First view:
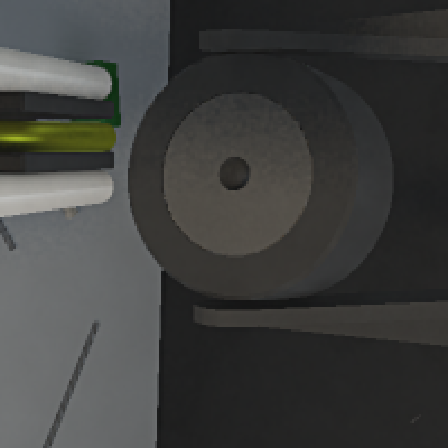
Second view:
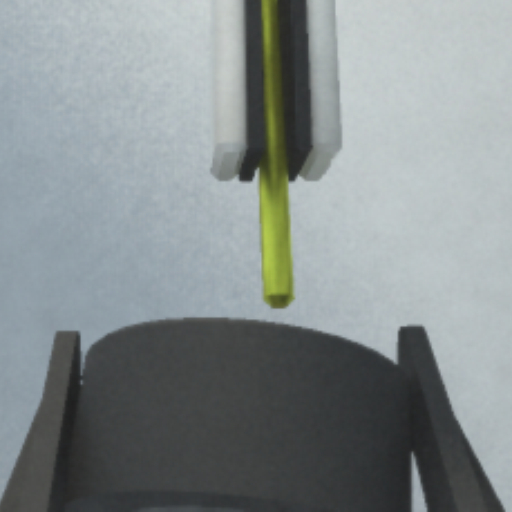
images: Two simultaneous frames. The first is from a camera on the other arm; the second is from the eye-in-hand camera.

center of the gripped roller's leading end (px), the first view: (234, 173)
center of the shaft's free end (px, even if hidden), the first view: (107, 137)
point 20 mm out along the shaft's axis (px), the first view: (164, 137)
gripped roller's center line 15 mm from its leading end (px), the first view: (269, 180)
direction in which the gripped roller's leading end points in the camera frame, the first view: [-0.52, -0.06, -0.85]
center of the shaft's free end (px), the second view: (279, 306)
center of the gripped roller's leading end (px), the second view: (247, 372)
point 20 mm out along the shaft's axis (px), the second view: (285, 448)
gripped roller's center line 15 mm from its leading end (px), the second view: (237, 495)
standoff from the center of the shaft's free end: 14.2 mm
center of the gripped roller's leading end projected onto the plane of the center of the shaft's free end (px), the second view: (244, 266)
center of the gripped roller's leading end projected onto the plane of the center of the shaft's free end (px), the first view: (196, 175)
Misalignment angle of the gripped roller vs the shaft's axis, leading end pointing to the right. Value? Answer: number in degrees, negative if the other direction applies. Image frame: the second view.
6
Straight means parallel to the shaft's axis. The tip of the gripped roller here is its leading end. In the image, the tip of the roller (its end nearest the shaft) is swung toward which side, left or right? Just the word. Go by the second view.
right
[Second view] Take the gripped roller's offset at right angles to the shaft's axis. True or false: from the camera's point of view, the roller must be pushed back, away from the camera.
True
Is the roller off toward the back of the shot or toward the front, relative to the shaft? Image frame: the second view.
Toward the front
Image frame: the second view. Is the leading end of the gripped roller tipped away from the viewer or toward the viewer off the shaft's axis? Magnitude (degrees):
away, 1 deg
